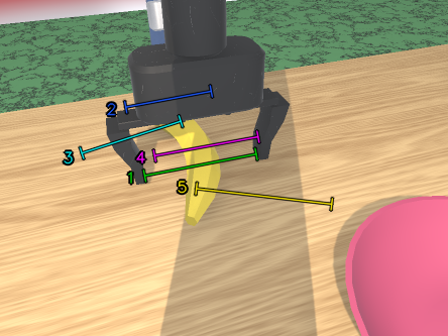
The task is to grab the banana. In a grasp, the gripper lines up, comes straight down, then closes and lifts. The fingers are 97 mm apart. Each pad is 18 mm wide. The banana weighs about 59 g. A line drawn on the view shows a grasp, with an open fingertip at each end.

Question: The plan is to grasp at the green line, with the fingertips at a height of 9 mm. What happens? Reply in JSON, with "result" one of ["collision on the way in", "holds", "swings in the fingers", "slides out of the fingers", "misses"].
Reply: {"result": "holds"}
